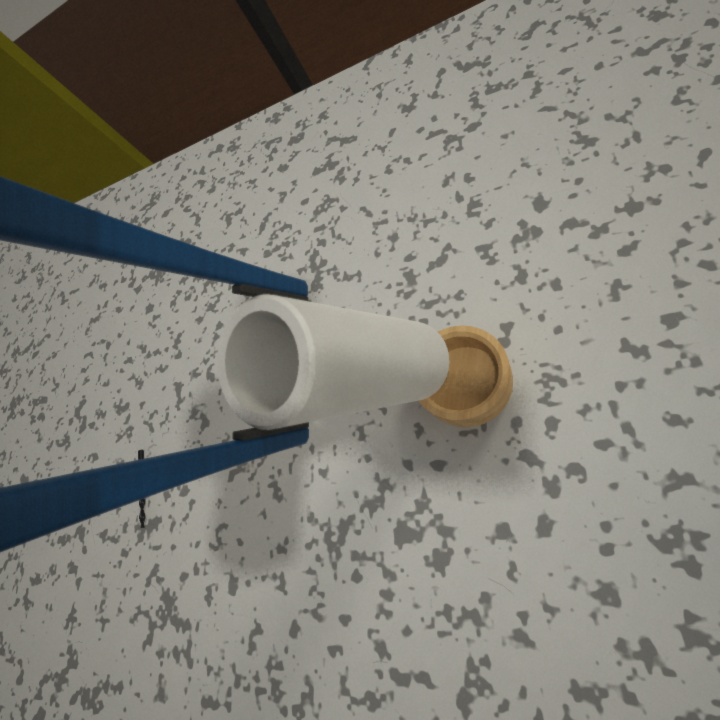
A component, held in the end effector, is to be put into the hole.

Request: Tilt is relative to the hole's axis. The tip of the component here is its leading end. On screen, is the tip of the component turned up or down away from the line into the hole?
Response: up
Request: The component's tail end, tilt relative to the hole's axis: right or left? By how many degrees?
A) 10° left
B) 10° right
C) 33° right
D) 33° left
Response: A
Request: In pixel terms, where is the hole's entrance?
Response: [457, 371]
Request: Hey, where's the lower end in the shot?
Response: [411, 361]
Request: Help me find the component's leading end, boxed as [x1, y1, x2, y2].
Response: [377, 321, 449, 400]
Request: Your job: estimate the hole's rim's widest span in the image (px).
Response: 79 px
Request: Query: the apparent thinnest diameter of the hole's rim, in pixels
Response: 73 px
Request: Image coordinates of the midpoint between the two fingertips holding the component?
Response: [304, 362]
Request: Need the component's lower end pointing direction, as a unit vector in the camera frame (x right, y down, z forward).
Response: [0.54, 0.00, 0.84]
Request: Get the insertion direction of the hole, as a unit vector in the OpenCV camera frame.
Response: [0.40, 0.31, 0.86]
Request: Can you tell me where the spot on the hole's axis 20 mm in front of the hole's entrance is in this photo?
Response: [448, 358]
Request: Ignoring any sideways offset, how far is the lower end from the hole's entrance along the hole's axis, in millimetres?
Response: 18.5 mm
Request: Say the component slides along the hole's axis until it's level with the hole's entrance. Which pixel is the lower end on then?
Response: [421, 372]
